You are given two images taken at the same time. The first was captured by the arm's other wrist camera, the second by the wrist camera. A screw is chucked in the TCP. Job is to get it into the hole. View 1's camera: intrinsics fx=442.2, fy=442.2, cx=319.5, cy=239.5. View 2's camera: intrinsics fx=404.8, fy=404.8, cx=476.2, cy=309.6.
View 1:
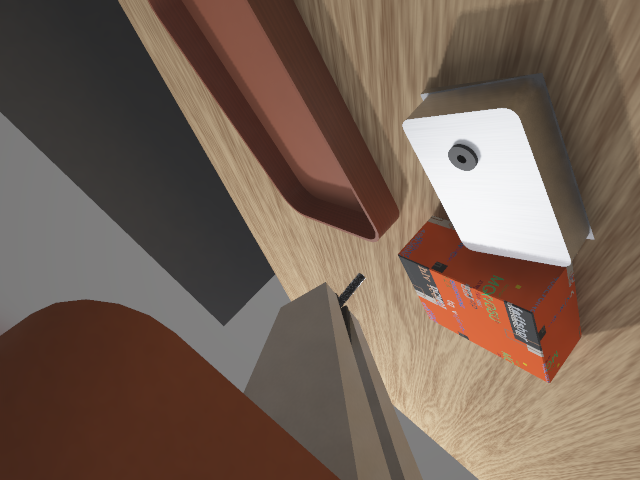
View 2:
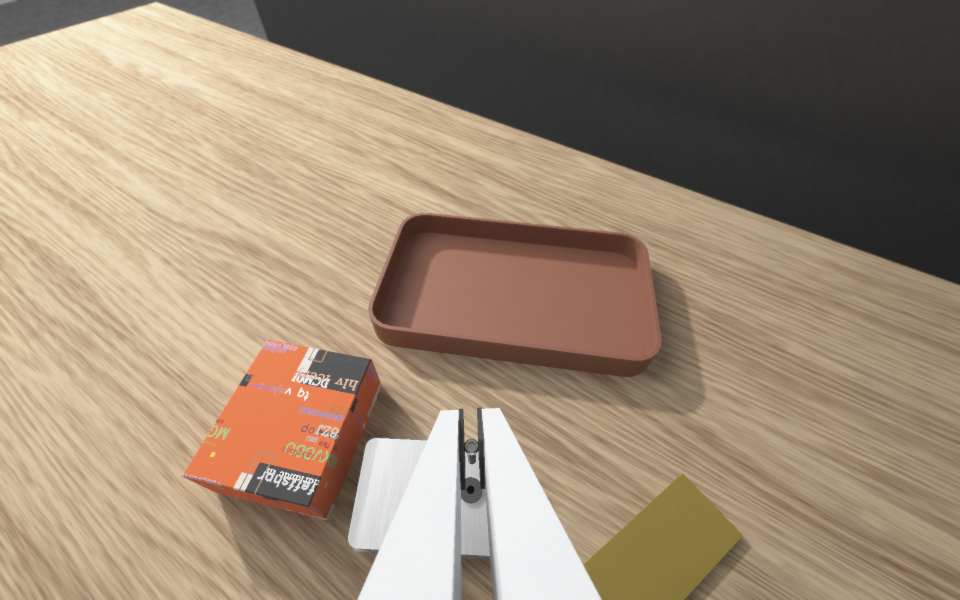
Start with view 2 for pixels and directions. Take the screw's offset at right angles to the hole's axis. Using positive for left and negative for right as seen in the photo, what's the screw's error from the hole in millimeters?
-1 mm
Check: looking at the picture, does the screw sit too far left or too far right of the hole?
Too far right
